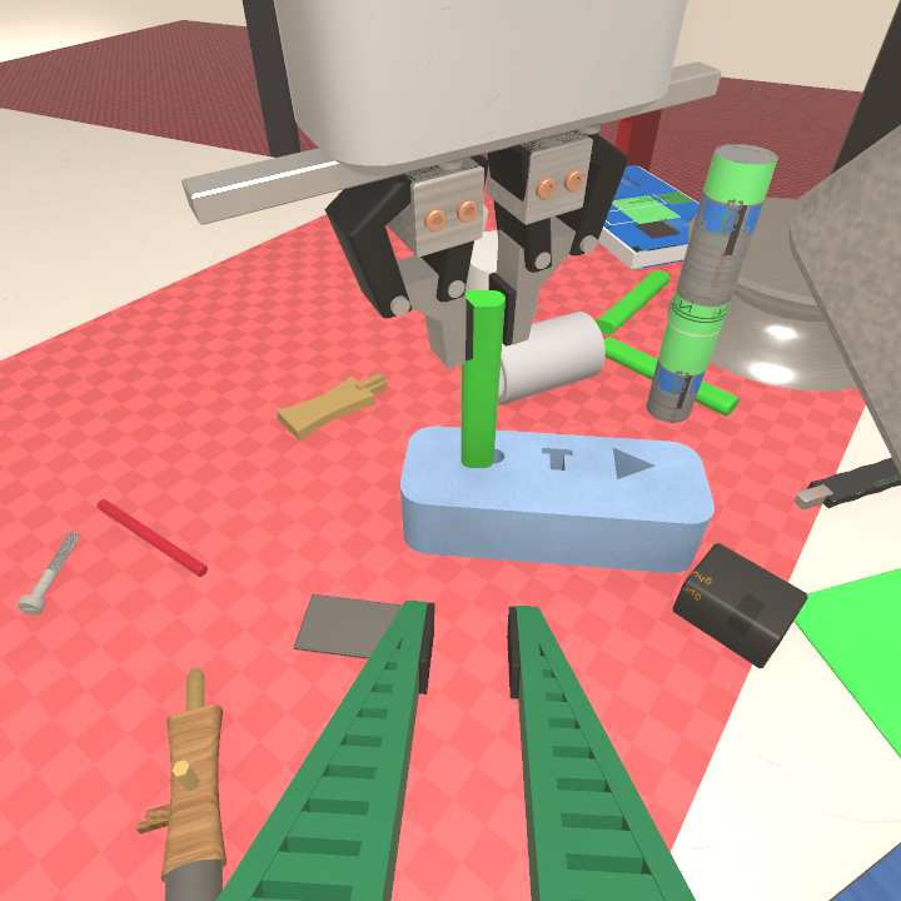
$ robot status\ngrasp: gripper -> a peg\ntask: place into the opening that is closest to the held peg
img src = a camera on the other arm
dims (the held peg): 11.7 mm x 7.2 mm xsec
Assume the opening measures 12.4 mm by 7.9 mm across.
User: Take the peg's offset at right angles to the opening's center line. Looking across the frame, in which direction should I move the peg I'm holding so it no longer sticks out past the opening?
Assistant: To the right.

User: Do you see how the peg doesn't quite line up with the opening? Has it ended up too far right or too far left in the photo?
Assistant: It's ended up too far left.

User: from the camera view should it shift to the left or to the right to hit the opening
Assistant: to the right

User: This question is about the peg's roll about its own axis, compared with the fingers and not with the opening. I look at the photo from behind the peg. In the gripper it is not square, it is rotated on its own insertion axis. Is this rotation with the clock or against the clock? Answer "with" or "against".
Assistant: with

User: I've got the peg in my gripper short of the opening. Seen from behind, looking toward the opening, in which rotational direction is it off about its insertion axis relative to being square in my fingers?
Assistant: Clockwise

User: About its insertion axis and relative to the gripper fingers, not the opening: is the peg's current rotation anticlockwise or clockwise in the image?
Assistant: clockwise

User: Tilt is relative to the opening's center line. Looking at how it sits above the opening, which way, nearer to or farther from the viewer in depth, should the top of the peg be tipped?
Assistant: Away from the viewer

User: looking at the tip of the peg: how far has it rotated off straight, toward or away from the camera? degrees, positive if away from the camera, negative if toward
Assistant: +8°

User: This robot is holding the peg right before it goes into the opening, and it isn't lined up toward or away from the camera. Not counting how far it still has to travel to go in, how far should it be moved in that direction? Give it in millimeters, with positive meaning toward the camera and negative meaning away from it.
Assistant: -3.9 mm

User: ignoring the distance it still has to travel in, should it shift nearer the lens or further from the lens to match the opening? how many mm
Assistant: further from the lens, 3.9 mm
